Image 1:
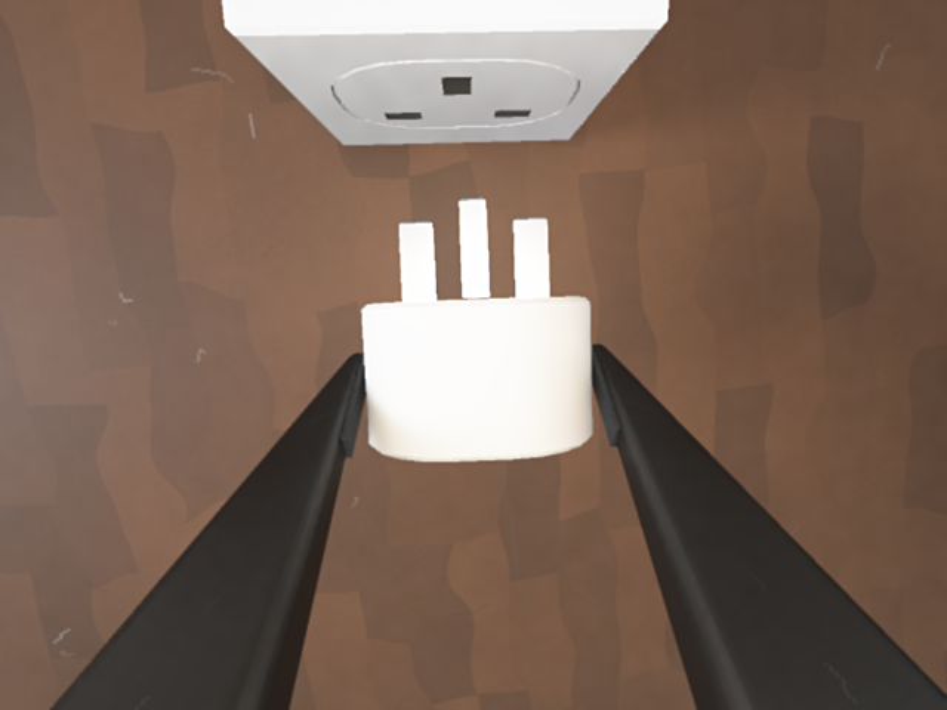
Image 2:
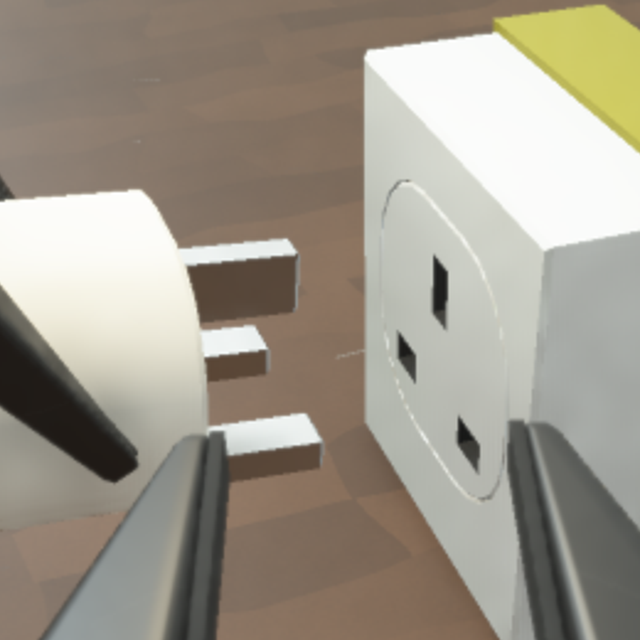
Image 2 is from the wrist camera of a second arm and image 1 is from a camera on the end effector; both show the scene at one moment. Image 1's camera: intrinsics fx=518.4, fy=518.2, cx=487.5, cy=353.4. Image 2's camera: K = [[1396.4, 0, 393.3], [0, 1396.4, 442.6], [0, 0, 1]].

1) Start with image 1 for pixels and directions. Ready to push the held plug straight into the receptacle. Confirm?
No. Tilt the held plug's rear end 5 degrees away from the viewer, pivoting on its leading end. Shift the held plug 2 mm to the left and 8 mm away from the viewer. Then push it straight in.

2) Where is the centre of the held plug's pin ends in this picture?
(472, 211)

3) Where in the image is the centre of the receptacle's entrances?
(457, 100)

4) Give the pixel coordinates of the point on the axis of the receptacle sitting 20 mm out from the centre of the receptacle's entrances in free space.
(462, 211)

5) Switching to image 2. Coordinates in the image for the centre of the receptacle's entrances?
(438, 341)

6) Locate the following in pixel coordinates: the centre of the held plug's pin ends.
(292, 328)

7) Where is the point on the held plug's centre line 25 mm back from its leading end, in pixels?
(91, 352)

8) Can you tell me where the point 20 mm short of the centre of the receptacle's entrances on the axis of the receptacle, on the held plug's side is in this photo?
(295, 370)

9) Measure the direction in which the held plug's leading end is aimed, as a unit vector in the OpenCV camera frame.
[0.93, -0.14, 0.34]

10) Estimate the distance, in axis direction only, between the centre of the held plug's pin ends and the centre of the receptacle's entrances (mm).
21 mm

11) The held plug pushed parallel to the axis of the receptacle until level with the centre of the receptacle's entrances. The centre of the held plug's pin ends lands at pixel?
(445, 298)

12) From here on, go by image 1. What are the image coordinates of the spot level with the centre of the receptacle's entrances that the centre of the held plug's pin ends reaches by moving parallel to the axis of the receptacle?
(468, 85)

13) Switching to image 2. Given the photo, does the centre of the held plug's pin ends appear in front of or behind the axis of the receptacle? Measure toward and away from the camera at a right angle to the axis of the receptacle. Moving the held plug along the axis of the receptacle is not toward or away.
in front
